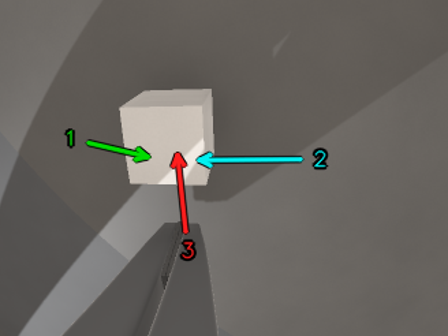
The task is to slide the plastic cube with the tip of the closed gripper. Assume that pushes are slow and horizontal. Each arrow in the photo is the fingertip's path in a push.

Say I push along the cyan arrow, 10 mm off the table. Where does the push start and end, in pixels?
From [300, 159] to [199, 160]

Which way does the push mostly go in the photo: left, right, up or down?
left

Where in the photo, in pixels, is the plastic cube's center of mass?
[172, 133]

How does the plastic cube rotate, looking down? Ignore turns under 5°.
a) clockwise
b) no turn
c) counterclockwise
a
